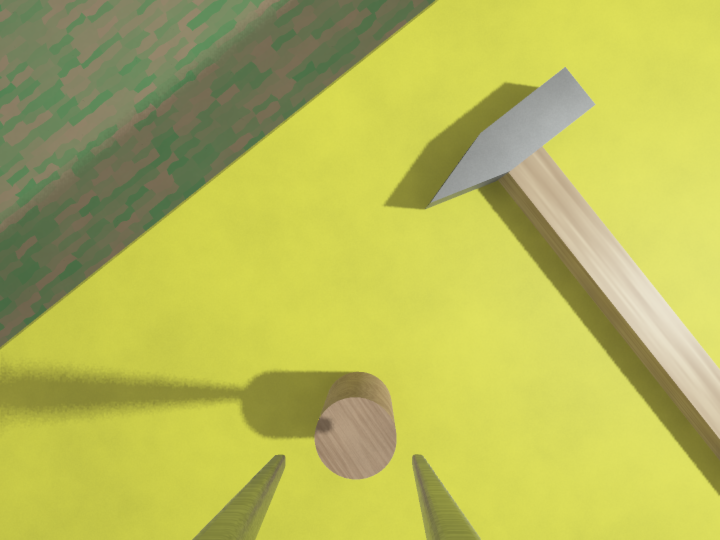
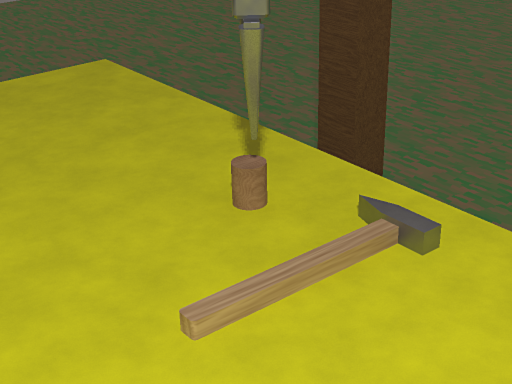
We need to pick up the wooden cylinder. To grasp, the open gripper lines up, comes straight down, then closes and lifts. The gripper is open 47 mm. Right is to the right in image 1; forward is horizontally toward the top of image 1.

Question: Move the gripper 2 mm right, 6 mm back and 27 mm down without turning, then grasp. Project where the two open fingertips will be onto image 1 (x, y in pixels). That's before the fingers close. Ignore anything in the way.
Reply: (301, 447) and (409, 447)

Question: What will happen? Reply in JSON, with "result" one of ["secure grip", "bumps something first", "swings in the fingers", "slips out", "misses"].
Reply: {"result": "misses"}
